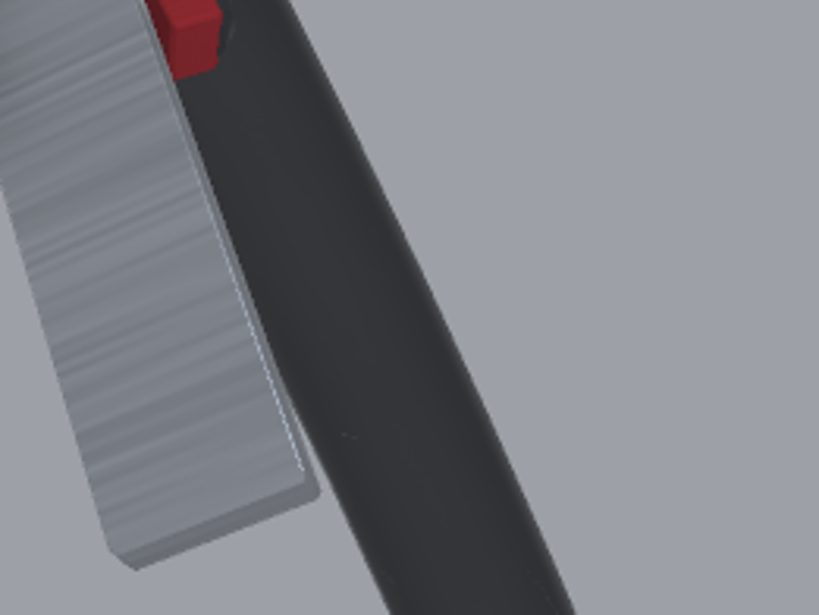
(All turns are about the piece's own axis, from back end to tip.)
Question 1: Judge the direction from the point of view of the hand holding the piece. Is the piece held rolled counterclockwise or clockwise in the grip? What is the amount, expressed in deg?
clockwise, 22 degrees
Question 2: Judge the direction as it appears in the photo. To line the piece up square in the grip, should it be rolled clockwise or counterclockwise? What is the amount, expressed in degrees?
clockwise, 22 degrees
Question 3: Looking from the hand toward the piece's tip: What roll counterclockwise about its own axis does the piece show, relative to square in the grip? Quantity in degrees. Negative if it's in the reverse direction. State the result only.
-22
